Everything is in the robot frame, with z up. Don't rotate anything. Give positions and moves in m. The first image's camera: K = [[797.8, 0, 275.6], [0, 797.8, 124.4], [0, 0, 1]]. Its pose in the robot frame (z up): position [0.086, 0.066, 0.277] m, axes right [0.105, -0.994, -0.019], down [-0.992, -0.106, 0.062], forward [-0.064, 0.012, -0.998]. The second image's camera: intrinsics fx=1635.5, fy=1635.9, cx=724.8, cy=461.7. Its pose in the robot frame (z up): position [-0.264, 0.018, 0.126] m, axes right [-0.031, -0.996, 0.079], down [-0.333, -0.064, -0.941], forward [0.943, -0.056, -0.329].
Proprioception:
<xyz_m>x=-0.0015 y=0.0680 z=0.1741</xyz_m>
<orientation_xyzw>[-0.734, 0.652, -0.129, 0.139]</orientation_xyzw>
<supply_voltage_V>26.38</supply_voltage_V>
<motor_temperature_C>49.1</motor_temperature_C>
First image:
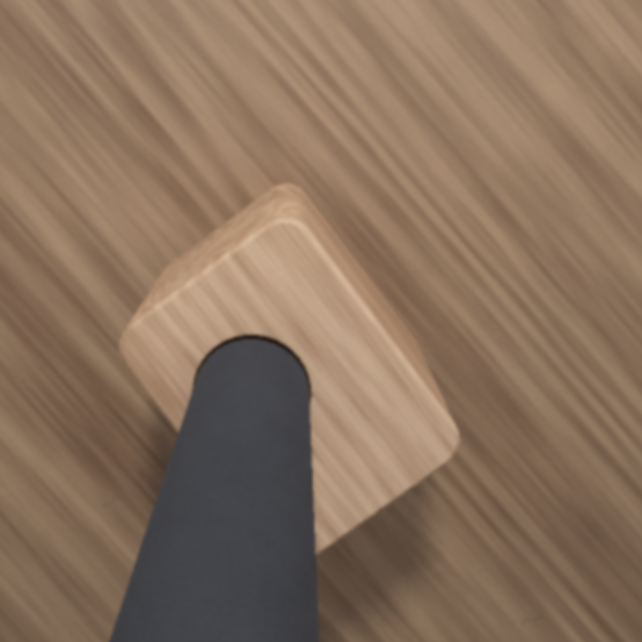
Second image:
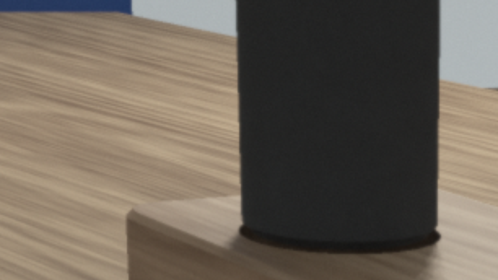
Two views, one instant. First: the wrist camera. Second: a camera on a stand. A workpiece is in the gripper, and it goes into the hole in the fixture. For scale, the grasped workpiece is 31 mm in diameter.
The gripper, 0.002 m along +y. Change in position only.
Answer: x=0.0000 y=0.0020 z=0.0000
